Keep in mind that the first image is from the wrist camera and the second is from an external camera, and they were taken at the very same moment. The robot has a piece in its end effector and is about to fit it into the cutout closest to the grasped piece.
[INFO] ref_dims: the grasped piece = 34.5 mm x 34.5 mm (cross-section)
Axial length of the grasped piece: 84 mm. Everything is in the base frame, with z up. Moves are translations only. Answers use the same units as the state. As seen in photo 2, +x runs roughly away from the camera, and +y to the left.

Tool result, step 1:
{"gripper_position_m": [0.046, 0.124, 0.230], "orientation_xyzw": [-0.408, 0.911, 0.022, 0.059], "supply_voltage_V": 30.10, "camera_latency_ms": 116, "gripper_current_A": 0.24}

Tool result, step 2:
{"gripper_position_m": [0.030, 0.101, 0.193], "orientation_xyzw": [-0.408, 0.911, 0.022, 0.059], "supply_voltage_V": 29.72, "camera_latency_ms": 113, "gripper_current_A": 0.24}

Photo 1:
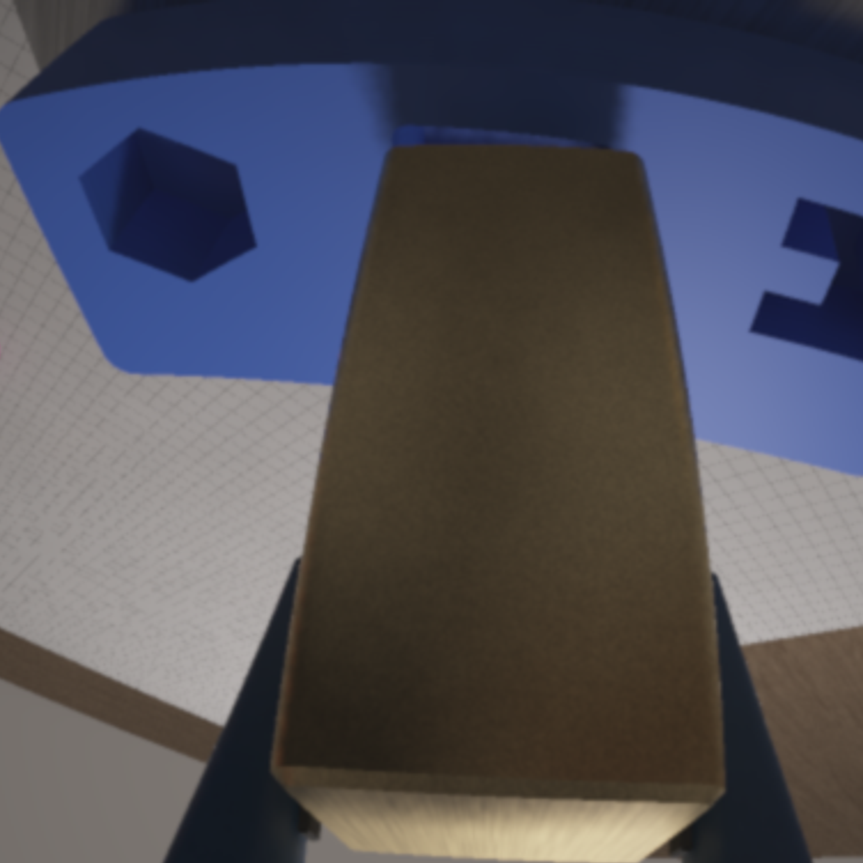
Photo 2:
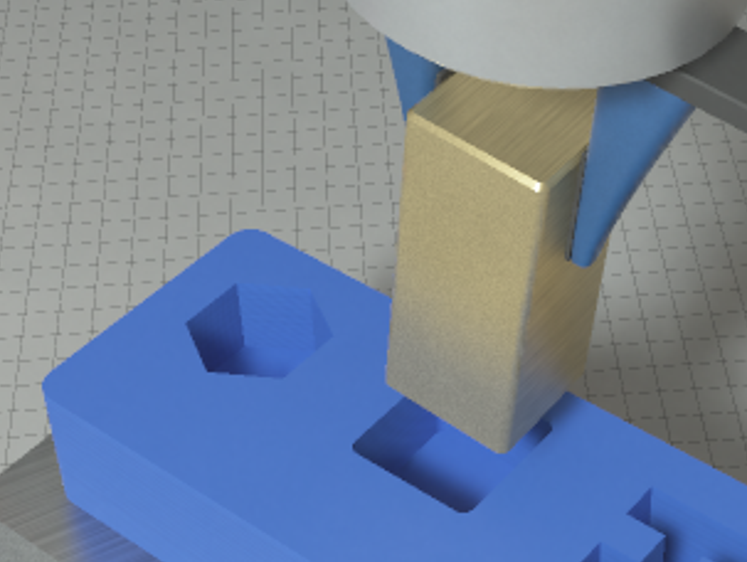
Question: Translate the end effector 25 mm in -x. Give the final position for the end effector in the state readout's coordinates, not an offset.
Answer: [0.005, 0.101, 0.193]
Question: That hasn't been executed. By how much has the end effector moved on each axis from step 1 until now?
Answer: [-0.016, -0.023, -0.037]
